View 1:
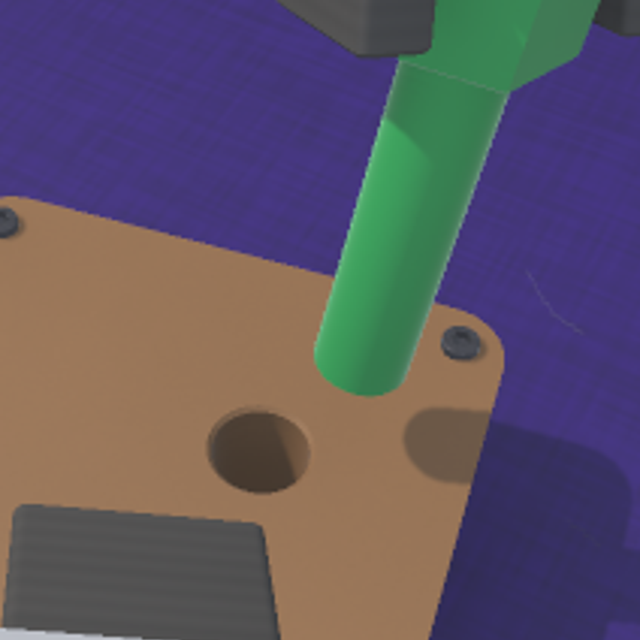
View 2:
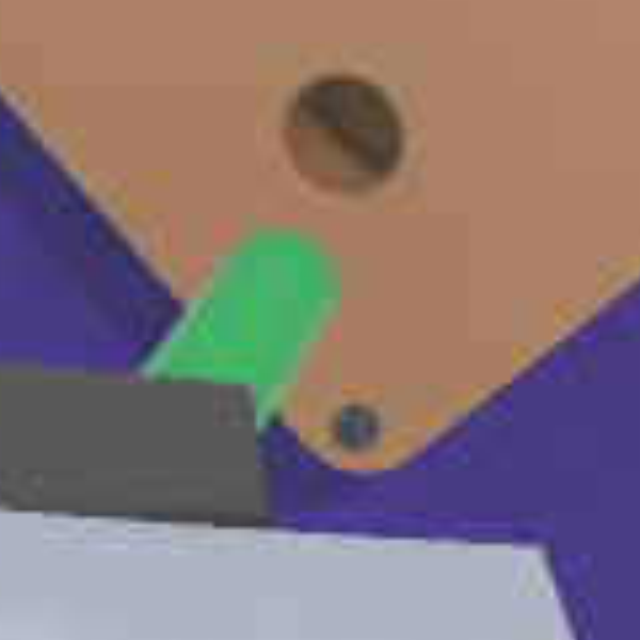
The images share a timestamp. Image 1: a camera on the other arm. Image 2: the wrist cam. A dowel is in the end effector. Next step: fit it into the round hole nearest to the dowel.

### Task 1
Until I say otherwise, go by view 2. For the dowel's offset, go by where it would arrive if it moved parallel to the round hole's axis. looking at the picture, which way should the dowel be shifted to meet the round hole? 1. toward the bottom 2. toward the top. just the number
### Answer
2

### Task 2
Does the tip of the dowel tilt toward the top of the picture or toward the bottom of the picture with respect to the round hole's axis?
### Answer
up

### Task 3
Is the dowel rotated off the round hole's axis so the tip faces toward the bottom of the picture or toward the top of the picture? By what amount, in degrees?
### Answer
up, 8.2°

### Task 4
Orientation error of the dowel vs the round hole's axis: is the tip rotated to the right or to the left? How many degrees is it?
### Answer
left, 0.2°
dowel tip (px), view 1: (360, 360)
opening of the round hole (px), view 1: (261, 449)
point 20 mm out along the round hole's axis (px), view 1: (270, 335)
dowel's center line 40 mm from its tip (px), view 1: (460, 57)
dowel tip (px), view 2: (279, 282)
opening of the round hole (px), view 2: (340, 138)
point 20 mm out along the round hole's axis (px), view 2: (279, 191)
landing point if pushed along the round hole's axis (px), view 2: (316, 244)
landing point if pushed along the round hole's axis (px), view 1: (349, 428)

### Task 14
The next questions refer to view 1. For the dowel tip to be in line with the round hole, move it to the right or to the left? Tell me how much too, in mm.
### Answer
left, 10 mm

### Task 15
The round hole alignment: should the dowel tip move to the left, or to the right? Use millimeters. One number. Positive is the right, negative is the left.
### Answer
-10
